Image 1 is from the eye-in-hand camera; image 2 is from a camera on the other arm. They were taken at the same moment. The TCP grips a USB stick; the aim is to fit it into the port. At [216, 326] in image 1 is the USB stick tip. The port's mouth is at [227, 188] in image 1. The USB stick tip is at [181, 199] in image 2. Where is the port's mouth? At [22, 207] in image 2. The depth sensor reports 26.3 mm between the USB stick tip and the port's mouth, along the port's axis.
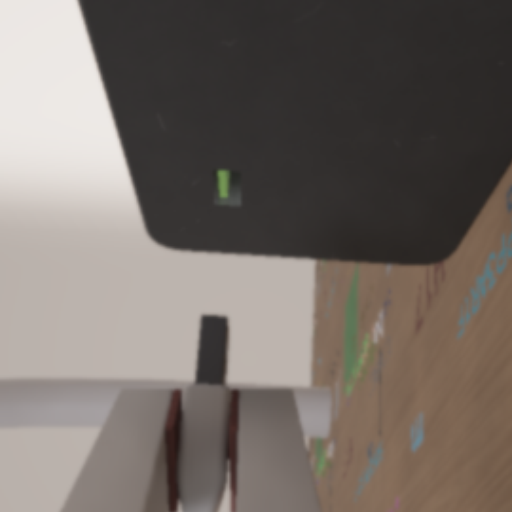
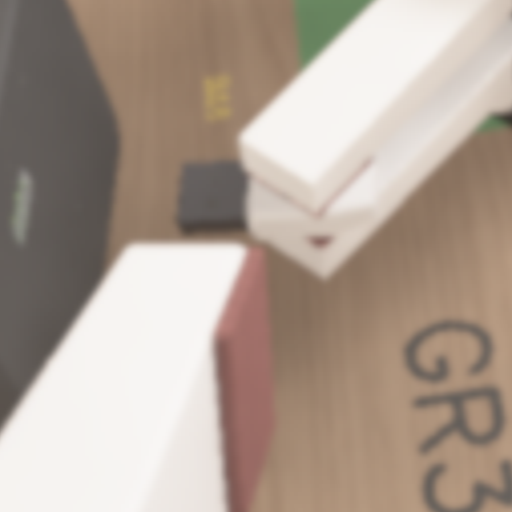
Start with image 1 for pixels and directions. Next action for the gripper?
It's lined up and straight, so slide it straight in.
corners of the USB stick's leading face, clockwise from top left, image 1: [200, 313], [228, 315], [230, 338], [205, 336]
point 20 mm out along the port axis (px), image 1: [218, 291]
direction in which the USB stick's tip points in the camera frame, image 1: [0.07, -0.96, 0.28]
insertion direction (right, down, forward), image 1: [0.07, -0.96, 0.28]
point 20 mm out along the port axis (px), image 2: [143, 200]
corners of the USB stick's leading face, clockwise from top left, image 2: [181, 161], [187, 177], [181, 236], [175, 221]
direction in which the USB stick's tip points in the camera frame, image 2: [-1.00, 0.06, 0.01]
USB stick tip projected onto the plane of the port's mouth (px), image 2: [22, 208]
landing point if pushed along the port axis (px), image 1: [228, 188]
